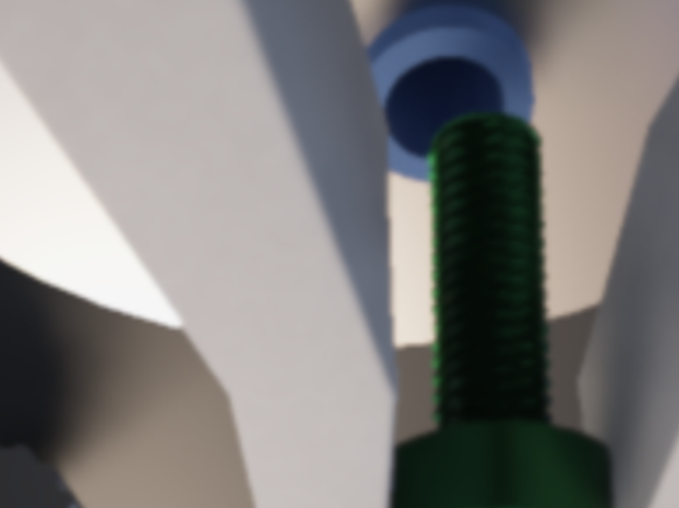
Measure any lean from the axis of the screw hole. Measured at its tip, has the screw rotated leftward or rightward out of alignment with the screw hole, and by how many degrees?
Rightward, 3°

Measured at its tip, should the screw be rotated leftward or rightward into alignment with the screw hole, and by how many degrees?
Leftward, 3°

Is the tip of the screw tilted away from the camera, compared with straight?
No

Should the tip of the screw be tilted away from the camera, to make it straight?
Yes

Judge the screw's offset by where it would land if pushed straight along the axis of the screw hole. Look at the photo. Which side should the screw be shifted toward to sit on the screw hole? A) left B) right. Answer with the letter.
A
